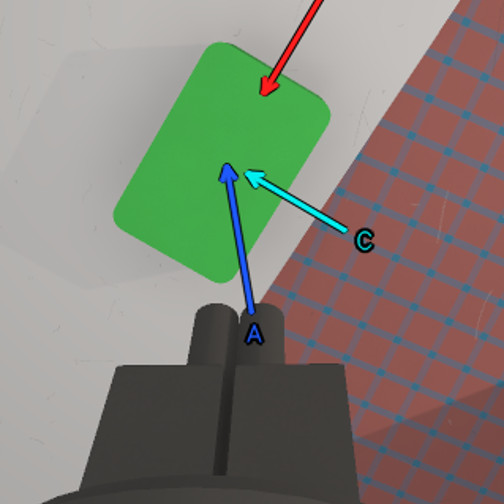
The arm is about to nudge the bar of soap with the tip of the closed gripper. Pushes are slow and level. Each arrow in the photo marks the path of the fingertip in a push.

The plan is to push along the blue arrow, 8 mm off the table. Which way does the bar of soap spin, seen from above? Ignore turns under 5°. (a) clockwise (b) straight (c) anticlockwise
a
